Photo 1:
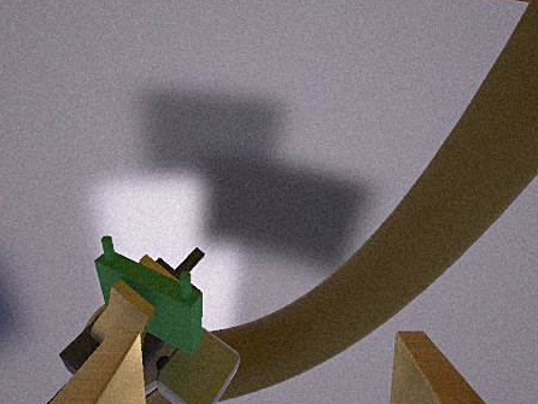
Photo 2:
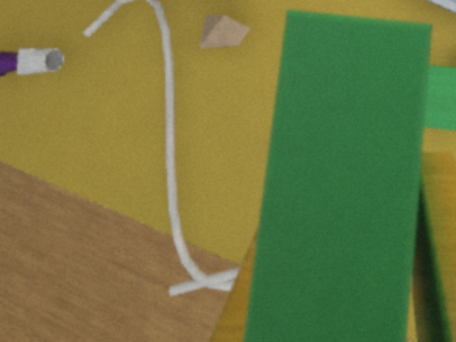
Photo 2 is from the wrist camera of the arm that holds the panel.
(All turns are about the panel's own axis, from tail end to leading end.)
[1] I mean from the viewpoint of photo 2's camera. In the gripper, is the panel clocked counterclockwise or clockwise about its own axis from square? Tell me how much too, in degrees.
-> Clockwise, 6 degrees

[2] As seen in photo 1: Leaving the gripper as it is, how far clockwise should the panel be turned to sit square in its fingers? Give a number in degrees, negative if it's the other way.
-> 6

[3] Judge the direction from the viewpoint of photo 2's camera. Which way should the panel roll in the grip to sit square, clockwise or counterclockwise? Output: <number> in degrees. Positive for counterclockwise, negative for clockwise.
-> 6
